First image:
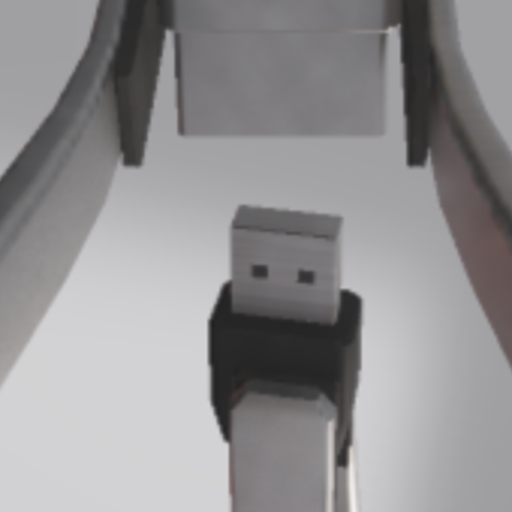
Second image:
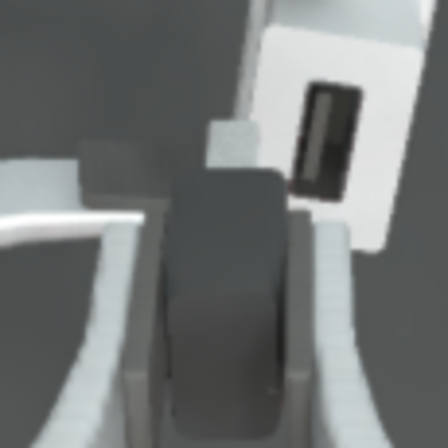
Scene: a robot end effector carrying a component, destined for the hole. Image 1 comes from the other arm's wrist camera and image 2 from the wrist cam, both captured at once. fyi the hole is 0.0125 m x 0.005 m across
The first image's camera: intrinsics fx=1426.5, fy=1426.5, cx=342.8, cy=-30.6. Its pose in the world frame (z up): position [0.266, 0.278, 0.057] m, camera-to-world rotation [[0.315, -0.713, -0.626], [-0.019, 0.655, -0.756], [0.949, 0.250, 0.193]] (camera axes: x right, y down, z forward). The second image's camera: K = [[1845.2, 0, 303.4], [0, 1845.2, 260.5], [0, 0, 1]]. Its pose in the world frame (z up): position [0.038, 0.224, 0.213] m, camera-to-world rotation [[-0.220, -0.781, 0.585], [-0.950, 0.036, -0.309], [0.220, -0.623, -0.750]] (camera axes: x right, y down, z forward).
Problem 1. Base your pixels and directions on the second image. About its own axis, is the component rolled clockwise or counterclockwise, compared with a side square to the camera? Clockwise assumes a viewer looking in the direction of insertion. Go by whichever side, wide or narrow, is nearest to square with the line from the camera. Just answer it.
Counterclockwise

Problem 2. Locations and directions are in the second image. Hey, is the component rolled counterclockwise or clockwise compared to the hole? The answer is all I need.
Counterclockwise

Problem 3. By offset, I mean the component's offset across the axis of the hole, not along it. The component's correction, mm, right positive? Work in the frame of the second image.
8 mm

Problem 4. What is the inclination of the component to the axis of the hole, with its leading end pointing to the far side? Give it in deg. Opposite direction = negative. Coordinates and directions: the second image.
-1.4

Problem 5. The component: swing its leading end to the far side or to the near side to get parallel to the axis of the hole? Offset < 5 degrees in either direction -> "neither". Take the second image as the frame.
neither

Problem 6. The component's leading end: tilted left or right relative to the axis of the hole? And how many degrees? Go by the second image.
Left, 2.0 degrees

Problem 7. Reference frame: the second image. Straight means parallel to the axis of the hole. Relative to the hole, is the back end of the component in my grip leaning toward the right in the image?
Yes

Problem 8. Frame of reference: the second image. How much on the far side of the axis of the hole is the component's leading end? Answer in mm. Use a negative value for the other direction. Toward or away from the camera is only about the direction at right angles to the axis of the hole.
-1

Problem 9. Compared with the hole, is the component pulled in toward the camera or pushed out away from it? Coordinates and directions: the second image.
Pulled in
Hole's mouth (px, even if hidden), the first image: (284, 103)
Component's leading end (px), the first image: (286, 220)
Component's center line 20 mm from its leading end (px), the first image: (285, 362)
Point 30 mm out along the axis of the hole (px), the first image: (288, 322)
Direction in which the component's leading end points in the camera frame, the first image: [0.02, -0.91, -0.42]
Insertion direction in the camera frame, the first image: [0.00, -0.92, -0.38]
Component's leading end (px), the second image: (235, 176)
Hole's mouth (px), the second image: (325, 142)
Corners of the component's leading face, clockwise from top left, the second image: (209, 119), (259, 119), (261, 231), (213, 232)
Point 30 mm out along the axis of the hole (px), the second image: (317, 311)
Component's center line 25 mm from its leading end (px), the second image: (226, 334)
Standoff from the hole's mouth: 10 mm
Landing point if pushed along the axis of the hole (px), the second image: (242, 125)
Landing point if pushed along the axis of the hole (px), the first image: (285, 139)
